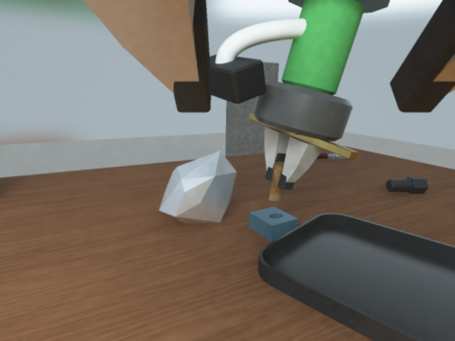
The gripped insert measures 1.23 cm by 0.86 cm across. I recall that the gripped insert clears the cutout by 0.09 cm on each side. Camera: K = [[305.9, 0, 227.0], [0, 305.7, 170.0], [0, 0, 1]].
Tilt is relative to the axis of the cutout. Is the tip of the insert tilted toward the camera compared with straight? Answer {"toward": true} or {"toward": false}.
{"toward": false}

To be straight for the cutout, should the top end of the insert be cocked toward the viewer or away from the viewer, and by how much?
Away from the viewer, 6°

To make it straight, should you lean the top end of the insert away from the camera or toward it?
away

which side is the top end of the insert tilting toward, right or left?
right

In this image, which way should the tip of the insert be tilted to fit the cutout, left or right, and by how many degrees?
Right, 5 degrees

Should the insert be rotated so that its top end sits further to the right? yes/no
no

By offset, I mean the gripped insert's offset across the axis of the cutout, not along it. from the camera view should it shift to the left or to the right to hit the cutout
to the right

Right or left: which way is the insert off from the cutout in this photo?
It's off to the left.

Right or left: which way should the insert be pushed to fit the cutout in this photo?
It should be pushed to the right.
